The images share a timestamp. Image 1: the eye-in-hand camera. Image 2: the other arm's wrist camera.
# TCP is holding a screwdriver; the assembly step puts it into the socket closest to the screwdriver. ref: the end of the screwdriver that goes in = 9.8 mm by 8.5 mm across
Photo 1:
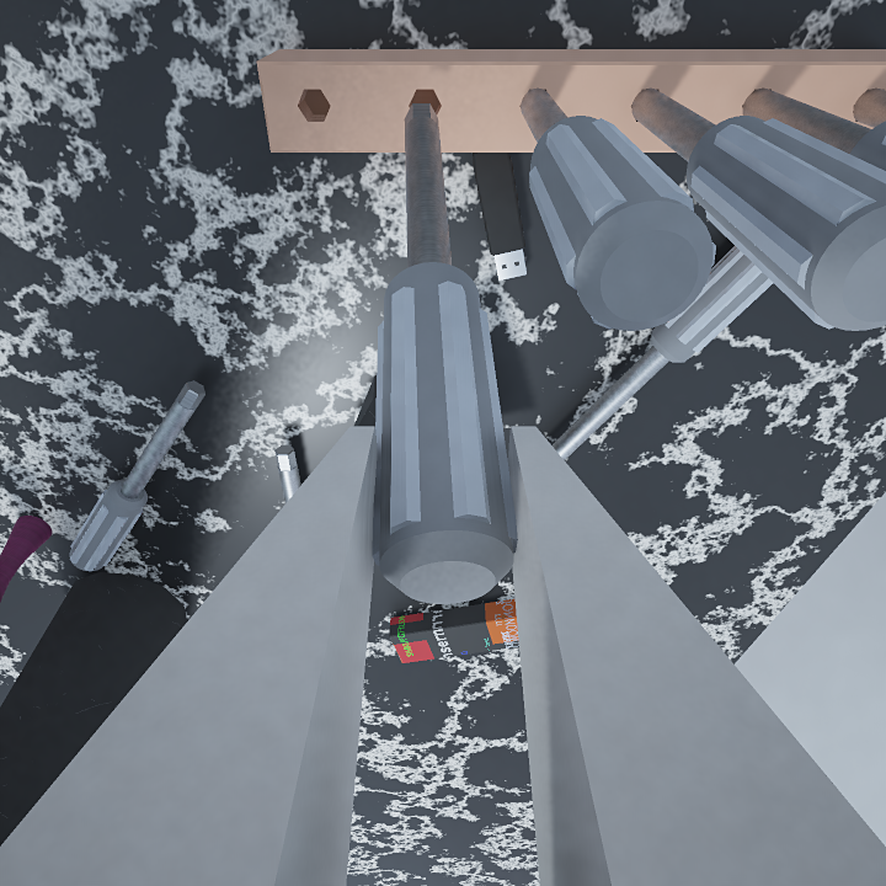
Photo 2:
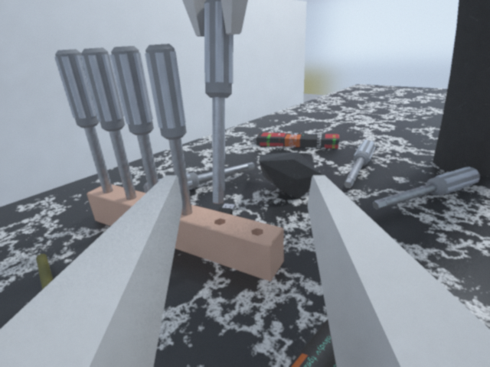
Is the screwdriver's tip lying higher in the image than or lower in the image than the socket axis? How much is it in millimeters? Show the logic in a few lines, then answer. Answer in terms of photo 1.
Tip at (421, 117), socket at (425, 105)
Gap along the axis ≈ 18.7 mm
Pushed straight in, it lands at (422, 105)
Its miss has a component of 0.0 px toward the bottom of the picture
Scale that way ≈ 3.56 px/mm
Offset = 0.0 / 3.56 = 0.0 mm
So: 0.0 mm
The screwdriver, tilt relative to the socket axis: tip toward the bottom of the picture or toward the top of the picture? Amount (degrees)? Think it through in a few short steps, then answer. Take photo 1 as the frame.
Tip at (421, 117)
50 mm back along its center line: (426, 211)
If it were straight, that would be at (415, 160)
The difference has a component of 53.1 px toward the bottom of the picture
At about 4.45 px/mm, that's 53.1 / 4.45 = 11.9 mm
Its tail end leans asin(11.9 / 50) = 14° that way, so its tip points toward the top of the picture
So: up, 14°
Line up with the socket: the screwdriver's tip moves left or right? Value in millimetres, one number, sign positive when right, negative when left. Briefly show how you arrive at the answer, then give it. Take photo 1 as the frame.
Tip at (421, 117), socket at (425, 105)
Gap along the axis ≈ 18.7 mm
Pushed straight in, it lands at (422, 105)
Its miss has a component of 2.3 px left
Scale that way ≈ 3.18 px/mm
Offset = 2.3 / 3.18 = 0.7 mm
So: +0.7
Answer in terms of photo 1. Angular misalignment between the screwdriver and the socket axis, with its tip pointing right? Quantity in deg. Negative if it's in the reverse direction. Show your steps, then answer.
Tip at (421, 117)
50 mm back along its center line: (426, 211)
If it were straight, that would be at (415, 160)
The difference has a component of 10.1 px right
At about 4.27 px/mm, that's 10.1 / 4.27 = 2.4 mm
Its tail end leans asin(2.4 / 50) = 3° that way, so its tip points left
So: -3
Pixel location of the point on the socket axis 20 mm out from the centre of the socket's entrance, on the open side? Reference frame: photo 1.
(423, 118)
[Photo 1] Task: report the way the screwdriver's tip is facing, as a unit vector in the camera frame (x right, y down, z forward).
[-0.05, -0.78, 0.62]
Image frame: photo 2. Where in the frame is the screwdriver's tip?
(218, 202)
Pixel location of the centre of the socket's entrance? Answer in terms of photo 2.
(219, 221)
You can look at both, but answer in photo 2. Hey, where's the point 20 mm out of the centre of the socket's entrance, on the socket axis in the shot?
(217, 200)
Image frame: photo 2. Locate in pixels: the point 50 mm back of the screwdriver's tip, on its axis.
(218, 139)
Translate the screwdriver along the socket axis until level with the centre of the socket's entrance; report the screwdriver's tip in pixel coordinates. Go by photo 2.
(220, 221)
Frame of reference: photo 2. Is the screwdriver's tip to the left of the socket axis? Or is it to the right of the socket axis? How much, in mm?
right, 0.6 mm
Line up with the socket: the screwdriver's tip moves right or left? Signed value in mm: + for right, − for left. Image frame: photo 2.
-0.6
